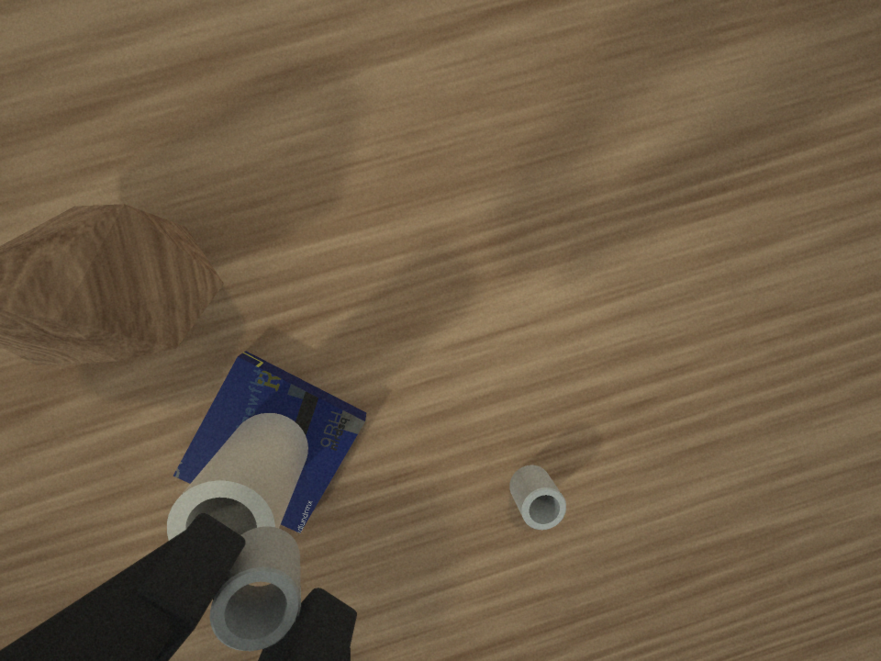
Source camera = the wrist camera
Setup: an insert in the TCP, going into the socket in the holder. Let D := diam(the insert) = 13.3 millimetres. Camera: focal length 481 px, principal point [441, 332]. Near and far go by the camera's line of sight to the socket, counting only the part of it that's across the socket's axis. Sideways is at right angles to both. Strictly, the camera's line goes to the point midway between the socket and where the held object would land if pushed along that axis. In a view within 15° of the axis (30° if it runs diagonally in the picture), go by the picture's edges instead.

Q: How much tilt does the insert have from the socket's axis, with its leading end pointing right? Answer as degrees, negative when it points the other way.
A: -7

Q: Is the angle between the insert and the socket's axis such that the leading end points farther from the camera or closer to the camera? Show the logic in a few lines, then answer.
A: Leading end at [262, 561]
10 mm back along its center line: [258, 592]
If it were straight, that would be at [246, 601]
The difference has a component of 10.8 px closer to the camera
At about 5.6 px/mm, that's 10.8 / 5.6 = 1.9 mm
Its tail end leans asin(1.9 / 10) = 11° that way, so its leading end points farther from the camera
So: Farther

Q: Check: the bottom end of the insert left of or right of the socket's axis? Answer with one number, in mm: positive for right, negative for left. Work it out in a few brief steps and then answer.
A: Leading end at [262, 561], socket at [221, 529]
Gap along the axis ≈ 9.3 mm
Pushed straight in, it lands at [274, 532]
Its miss has a component of 49.0 px right
Scale that way ≈ 5.04 px/mm
Offset = 49.0 / 5.04 = 9.7 mm
So: 9.7

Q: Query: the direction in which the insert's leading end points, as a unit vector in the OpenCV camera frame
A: [-0.29, -0.05, 0.95]

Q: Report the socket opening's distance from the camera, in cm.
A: 11.3 cm
